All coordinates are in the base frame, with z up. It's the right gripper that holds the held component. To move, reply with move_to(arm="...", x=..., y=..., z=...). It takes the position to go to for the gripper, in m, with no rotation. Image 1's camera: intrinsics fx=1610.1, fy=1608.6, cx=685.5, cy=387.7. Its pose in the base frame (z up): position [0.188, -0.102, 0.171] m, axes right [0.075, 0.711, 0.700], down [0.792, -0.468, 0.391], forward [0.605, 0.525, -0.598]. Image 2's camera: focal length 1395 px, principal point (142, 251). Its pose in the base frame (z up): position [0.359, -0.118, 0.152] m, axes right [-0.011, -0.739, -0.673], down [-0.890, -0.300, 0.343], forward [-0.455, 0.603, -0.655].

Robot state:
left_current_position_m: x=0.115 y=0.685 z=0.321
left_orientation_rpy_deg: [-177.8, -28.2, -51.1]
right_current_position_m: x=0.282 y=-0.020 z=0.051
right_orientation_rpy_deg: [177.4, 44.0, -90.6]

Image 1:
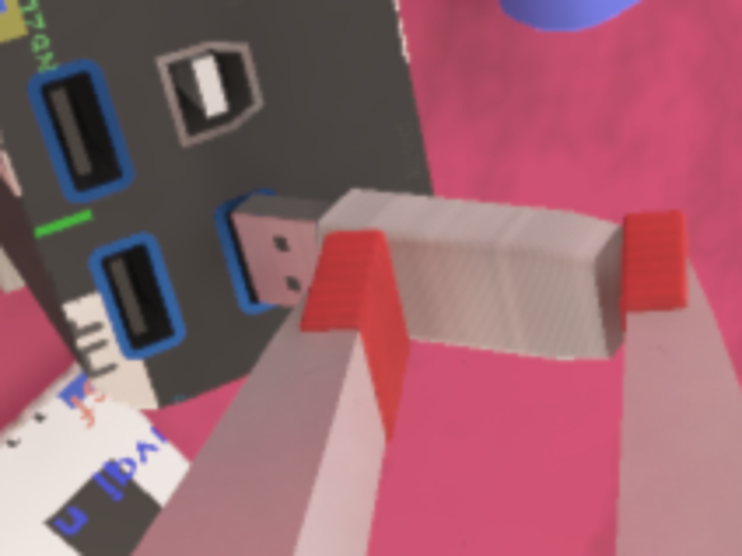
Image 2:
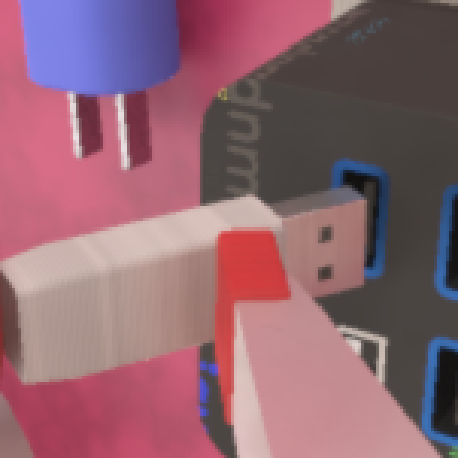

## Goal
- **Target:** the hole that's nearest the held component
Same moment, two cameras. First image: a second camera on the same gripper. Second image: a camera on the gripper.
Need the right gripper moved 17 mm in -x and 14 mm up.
move_to(arm="right", x=0.265, y=-0.020, z=0.065)
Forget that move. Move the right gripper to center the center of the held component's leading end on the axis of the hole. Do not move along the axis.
move_to(arm="right", x=0.283, y=-0.019, z=0.051)
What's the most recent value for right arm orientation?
[177.4, 44.0, -90.6]
